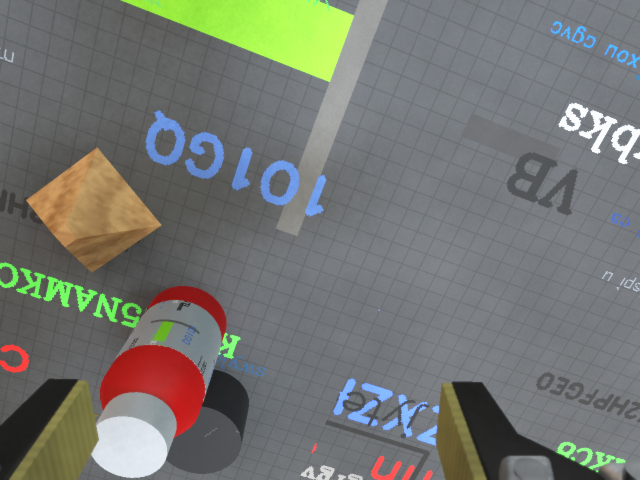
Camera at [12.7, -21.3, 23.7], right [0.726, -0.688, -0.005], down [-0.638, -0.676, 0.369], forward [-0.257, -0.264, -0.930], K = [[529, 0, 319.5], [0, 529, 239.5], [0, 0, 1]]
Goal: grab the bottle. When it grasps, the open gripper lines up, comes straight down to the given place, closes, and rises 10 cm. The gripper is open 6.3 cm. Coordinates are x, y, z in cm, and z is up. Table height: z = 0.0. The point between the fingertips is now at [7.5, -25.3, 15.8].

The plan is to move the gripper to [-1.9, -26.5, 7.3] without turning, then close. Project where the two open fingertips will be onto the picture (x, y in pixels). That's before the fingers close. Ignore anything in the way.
[59, 417] and [222, 419]

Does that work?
Yes

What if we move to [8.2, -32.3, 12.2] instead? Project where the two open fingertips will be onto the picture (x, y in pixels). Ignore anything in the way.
[363, 458] and [589, 460]

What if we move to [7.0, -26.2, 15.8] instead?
[121, 453] and [451, 455]

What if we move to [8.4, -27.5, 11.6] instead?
[246, 333] and [485, 335]
